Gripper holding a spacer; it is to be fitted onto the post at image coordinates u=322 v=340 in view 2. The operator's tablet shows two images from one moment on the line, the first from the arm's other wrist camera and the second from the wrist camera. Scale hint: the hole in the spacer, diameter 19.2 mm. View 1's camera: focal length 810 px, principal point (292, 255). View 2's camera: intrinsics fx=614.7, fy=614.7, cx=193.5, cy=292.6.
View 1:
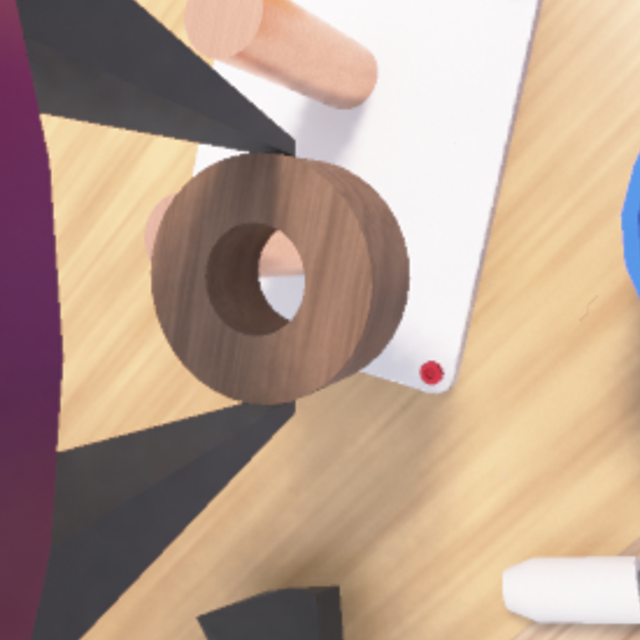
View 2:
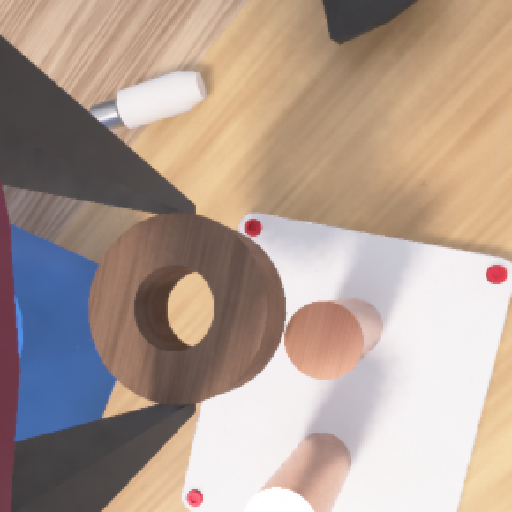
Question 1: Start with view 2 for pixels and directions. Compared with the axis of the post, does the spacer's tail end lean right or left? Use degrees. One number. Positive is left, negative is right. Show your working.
Leading end at (202, 309)
10 mm back along its center line: (188, 308)
If it were straight, that would be at (188, 310)
The difference has a component of 0.0 px right
At about 3.96 px/mm, that's 0.0 / 3.96 = 0.0 mm
Its tail end leans asin(0.0 / 10) = 0° that way
Answer: 0
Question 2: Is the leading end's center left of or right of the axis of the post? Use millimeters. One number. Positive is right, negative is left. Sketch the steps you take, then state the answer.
Leading end at (202, 309), post at (322, 340)
Gap along the axis ≈ 2.2 mm
Pushed straight on, it lands at (205, 309)
Its miss has a component of 117.2 px left
Scale that way ≈ 3.98 px/mm
Offset = 117.2 / 3.98 = 29.4 mm
Answer: -29.4
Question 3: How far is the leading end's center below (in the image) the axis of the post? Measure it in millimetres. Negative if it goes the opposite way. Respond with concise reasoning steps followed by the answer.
Leading end at (202, 309), post at (322, 340)
Gap along the axis ≈ 2.2 mm
Pushed straight on, it lands at (205, 309)
Its miss has a component of 28.9 px up in the image
Scale that way ≈ 4.09 px/mm
Offset = 28.9 / 4.09 = 7.1 mm
Answer: -7.1
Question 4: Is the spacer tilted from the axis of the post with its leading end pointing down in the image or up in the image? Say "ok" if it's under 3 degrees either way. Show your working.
Leading end at (202, 309)
10 mm back along its center line: (188, 308)
If it were straight, that would be at (188, 310)
The difference has a component of 1.7 px up in the image
At about 4.26 px/mm, that's 1.7 / 4.26 = 0.4 mm
Its tail end leans asin(0.4 / 10) = 2° that way, so its leading end points down in the image
Answer: ok
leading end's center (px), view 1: (303, 272)
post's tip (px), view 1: (180, 237)
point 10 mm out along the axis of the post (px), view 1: (151, 236)
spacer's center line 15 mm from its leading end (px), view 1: (265, 277)
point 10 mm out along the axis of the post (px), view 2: (315, 343)
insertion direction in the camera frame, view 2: [0.36, 0.00, 0.93]
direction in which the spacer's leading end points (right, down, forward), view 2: [0.36, 0.04, 0.93]
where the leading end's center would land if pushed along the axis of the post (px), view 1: (308, 272)
